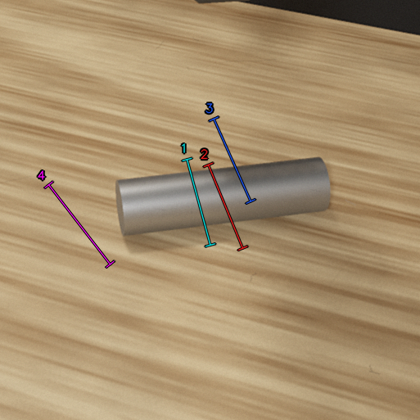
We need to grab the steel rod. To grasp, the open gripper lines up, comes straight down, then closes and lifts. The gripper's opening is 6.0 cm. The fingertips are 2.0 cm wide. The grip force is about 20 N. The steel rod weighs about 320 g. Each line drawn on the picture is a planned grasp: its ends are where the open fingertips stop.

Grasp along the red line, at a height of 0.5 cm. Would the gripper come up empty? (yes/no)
no
